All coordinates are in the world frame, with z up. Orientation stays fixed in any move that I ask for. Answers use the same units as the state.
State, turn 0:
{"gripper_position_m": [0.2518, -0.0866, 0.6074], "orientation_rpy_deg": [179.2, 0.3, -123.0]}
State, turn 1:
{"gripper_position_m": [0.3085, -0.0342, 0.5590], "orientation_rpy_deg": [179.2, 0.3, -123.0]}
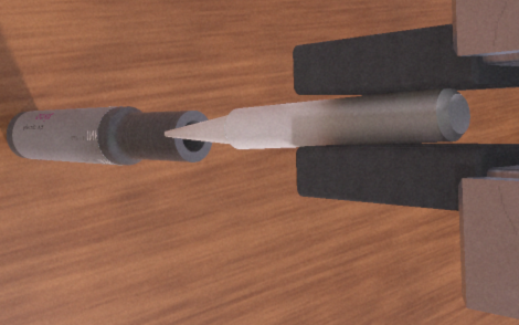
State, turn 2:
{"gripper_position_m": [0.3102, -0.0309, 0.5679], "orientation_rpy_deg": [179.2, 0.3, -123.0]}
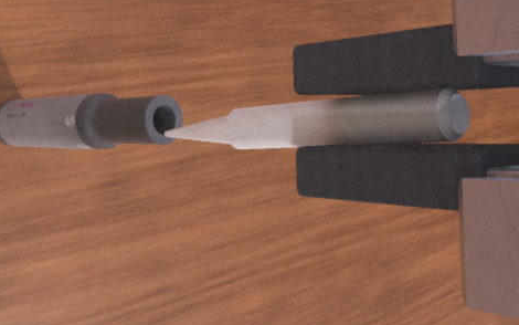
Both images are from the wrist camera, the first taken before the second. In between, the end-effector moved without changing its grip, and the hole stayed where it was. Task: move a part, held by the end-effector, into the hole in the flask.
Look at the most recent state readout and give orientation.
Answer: [179.2, 0.3, -123.0]

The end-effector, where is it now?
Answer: [0.3102, -0.0309, 0.5679]
